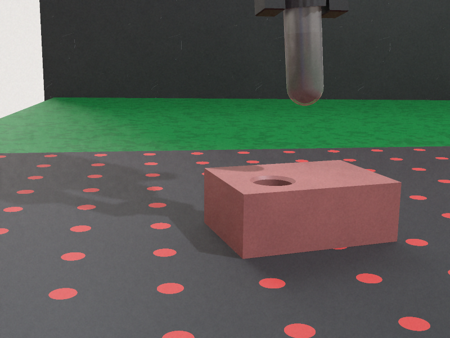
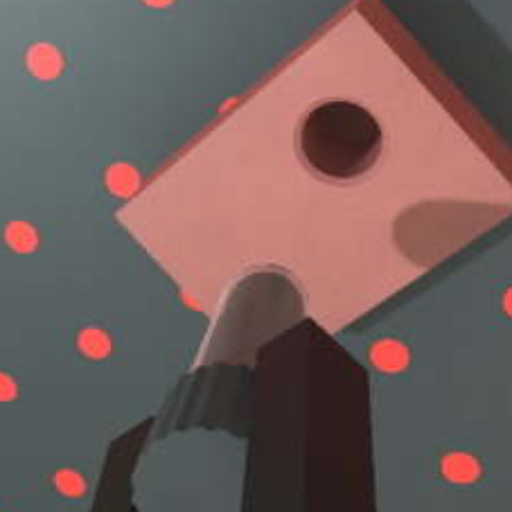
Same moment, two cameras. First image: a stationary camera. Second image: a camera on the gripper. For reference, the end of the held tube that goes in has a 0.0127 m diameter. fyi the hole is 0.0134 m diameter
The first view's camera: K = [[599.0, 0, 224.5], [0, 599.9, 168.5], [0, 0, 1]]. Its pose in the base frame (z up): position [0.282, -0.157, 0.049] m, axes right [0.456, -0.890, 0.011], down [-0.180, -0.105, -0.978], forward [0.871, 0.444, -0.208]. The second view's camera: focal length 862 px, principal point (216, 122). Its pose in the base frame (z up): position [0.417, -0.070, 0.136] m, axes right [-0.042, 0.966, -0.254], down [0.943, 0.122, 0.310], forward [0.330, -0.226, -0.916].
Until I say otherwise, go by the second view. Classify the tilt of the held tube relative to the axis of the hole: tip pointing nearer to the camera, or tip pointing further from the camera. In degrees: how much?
further, 4 deg

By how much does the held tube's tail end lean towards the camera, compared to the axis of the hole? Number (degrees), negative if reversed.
4

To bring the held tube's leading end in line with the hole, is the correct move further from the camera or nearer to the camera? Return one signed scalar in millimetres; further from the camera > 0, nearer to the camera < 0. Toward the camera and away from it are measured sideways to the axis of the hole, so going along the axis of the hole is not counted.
-15.6

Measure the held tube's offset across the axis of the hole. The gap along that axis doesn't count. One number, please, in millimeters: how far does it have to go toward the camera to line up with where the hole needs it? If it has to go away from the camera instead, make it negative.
+15.6 mm
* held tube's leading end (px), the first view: (305, 105)
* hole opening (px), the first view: (272, 180)
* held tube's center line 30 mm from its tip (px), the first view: (302, 16)
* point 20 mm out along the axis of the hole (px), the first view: (274, 121)
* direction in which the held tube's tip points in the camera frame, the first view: [0.07, 0.97, 0.22]
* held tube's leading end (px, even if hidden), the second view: (271, 289)
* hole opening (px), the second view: (340, 142)
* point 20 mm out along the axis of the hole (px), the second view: (323, 189)
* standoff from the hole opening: 24.6 mm
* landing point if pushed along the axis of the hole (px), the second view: (299, 218)
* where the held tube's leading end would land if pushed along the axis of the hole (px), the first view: (302, 174)

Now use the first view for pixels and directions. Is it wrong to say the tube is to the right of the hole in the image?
No

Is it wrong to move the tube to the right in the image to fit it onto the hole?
Yes

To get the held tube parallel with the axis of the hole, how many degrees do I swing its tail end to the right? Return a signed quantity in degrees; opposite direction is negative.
4

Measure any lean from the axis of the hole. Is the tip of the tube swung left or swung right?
It's swung right.
